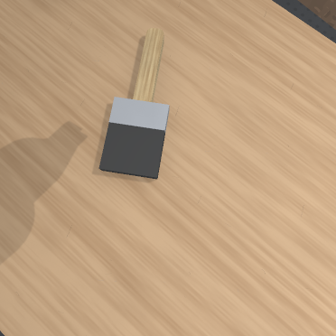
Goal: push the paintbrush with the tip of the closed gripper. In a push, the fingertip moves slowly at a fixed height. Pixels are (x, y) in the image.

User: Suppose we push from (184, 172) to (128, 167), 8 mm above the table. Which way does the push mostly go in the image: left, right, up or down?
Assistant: left

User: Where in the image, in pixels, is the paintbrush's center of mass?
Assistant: (140, 112)

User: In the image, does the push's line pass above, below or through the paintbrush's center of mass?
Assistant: Below it

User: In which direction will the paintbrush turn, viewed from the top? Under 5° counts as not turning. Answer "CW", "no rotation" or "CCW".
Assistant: CW
